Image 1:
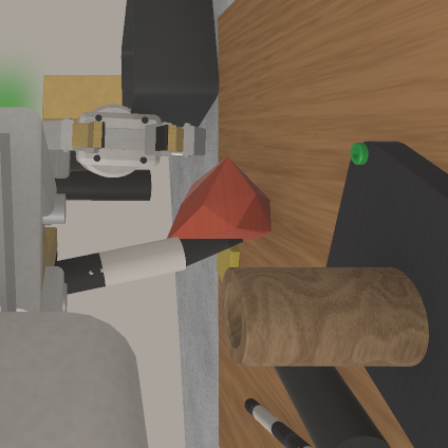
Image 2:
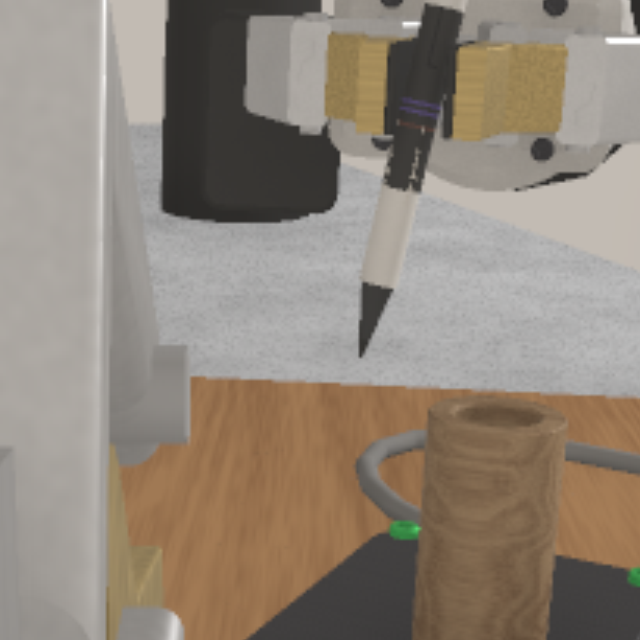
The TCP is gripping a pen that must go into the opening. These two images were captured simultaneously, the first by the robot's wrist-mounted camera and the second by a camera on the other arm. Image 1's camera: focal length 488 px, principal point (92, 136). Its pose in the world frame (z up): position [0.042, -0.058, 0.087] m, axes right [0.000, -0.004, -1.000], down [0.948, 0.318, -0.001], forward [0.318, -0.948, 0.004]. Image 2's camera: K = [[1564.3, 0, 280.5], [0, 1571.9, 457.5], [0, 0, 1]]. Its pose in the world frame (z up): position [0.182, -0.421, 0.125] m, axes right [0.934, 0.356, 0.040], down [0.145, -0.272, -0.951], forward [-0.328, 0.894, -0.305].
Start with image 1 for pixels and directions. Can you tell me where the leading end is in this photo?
(242, 240)

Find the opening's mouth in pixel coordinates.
(232, 314)

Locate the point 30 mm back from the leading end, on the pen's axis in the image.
(108, 267)

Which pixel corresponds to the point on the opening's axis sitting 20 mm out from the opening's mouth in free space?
(155, 314)

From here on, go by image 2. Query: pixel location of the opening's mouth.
(497, 413)

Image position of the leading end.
(360, 357)

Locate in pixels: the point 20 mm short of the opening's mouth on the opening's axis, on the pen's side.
(507, 299)

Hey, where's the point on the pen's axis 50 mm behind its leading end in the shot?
(425, 85)

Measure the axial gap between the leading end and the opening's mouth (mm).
3.6 mm

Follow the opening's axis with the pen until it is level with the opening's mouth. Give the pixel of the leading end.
(359, 376)

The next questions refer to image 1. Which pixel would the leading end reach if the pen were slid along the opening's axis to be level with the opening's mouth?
(259, 240)

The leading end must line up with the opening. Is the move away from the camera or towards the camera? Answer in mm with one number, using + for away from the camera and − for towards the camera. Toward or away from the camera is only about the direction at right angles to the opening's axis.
26.6

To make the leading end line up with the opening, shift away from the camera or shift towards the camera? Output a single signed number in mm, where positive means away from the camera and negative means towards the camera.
26.6

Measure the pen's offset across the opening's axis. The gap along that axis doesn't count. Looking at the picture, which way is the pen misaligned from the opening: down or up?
Up

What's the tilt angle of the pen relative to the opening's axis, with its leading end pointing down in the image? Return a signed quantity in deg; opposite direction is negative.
-11

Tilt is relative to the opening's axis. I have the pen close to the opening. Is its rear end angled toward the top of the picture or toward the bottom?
Bottom

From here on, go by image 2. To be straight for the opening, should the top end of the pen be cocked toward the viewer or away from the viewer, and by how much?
Toward the viewer, 6°
